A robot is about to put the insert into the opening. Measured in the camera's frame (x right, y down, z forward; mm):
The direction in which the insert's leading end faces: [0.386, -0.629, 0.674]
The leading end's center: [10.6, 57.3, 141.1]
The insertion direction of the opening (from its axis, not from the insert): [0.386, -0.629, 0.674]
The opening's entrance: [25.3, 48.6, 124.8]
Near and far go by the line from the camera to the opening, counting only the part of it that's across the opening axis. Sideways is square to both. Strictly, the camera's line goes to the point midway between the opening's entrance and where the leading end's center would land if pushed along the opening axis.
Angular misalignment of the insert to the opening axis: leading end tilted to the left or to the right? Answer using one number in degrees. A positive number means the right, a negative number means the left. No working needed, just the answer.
0

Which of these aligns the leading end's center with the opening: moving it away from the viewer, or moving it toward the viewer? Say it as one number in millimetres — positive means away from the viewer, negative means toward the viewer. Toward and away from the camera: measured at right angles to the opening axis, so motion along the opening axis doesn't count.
-18.2

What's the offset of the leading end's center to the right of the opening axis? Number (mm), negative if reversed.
-14.9
